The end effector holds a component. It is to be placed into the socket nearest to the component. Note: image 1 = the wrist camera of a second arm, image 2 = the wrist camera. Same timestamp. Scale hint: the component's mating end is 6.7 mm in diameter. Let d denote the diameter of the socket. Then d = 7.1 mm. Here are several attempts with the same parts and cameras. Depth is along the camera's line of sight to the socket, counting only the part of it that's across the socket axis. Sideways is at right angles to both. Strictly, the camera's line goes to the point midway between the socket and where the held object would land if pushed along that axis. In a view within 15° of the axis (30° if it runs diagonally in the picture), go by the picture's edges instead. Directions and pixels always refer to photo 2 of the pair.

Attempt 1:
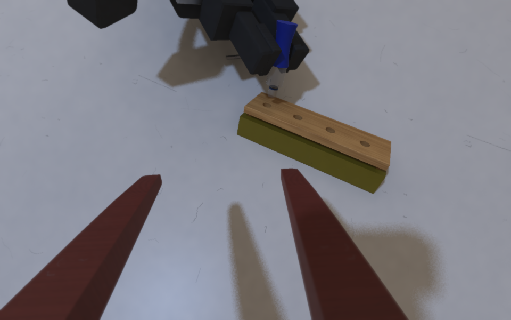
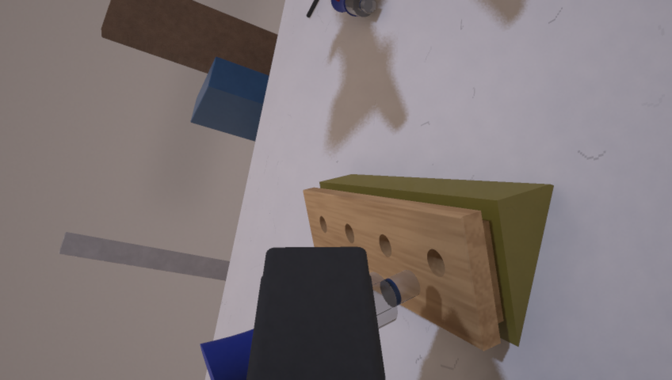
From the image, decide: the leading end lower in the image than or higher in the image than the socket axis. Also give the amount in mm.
2.4 mm lower
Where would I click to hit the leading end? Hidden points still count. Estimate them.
(411, 282)
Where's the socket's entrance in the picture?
(435, 263)
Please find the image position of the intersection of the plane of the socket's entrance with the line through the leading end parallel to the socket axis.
(435, 273)

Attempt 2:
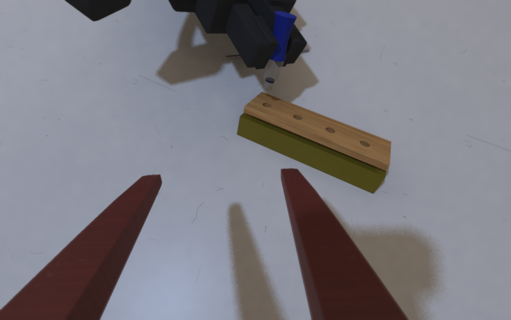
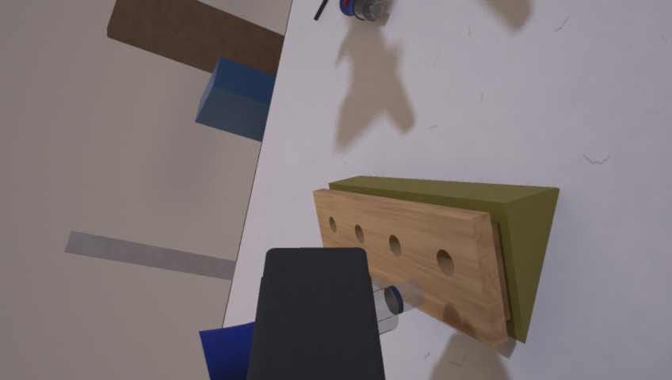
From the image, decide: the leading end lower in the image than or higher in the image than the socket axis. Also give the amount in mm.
4.3 mm lower
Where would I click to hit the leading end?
(416, 292)
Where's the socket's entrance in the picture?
(445, 262)
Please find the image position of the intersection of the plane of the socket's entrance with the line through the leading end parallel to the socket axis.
(455, 278)

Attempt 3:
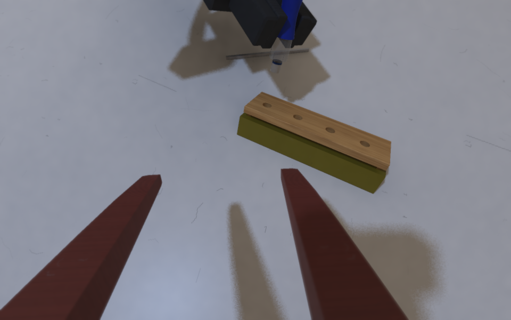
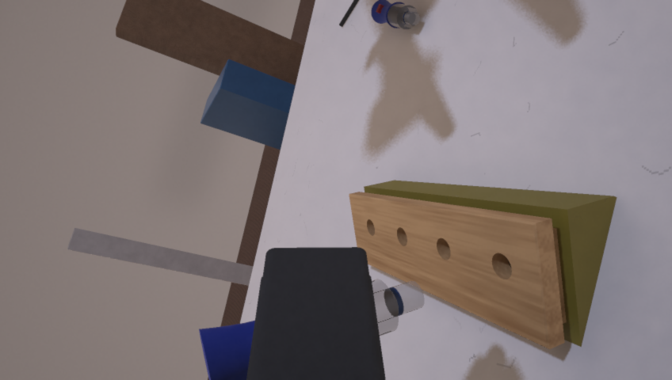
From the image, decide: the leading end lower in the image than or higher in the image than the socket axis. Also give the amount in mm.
0.1 mm higher
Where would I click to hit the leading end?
(416, 294)
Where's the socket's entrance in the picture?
(501, 266)
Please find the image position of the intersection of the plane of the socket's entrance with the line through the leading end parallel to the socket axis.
(501, 265)

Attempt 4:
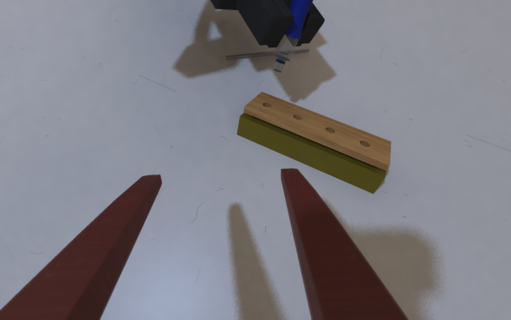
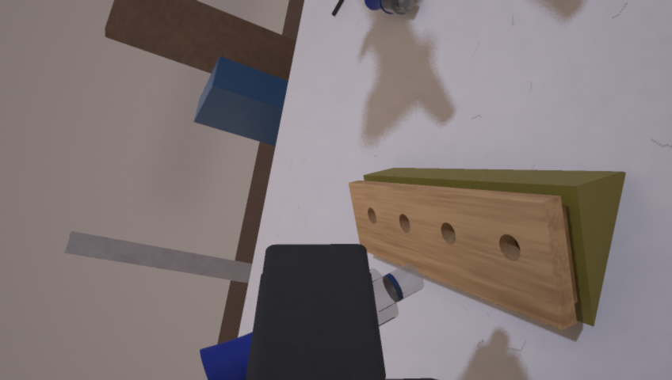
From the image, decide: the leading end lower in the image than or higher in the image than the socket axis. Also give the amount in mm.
1.3 mm higher
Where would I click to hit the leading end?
(415, 275)
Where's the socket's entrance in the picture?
(509, 247)
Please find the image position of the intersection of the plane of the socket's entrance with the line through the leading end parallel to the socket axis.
(504, 243)
